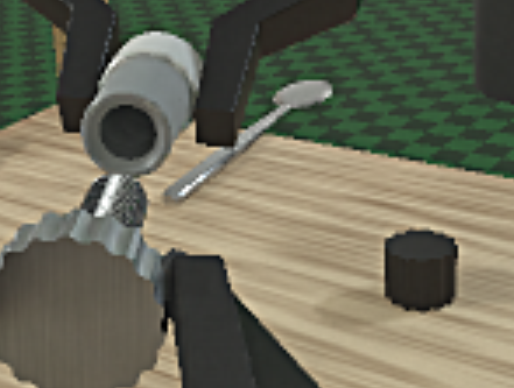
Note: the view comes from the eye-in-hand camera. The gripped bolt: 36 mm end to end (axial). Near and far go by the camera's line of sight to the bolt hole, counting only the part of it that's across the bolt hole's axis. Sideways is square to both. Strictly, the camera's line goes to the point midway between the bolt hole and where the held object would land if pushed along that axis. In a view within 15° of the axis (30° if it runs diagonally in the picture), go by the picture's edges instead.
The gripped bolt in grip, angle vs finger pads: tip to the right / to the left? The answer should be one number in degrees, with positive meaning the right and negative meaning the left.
11

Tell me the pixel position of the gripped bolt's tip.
(117, 200)

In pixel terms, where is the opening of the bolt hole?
(125, 136)

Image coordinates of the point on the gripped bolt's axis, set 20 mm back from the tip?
(94, 260)

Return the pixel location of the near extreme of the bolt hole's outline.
(138, 111)

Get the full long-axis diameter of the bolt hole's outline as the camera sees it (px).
59

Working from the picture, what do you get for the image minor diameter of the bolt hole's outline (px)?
54

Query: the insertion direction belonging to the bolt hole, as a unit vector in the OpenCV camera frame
[0.19, -0.37, 0.91]

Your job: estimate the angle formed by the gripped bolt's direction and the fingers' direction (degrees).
11

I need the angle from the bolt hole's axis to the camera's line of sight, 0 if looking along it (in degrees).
23

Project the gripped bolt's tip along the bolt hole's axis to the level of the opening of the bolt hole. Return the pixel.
(150, 137)
